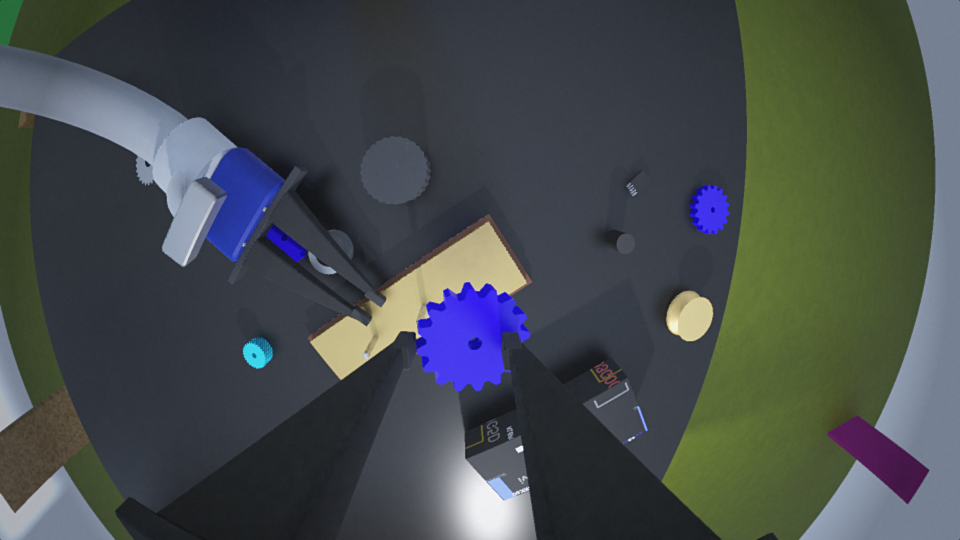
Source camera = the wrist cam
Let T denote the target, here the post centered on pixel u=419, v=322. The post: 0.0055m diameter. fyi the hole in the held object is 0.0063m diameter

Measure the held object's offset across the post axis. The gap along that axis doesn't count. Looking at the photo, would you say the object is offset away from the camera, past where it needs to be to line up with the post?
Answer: No
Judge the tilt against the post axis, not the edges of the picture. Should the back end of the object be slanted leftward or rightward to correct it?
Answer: It should be slanted leftward.
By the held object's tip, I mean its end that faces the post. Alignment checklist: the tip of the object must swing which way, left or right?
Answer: right
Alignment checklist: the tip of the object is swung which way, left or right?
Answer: left
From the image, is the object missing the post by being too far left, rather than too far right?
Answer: No
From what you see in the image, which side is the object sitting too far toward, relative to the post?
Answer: The right
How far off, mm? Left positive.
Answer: -29.5 mm
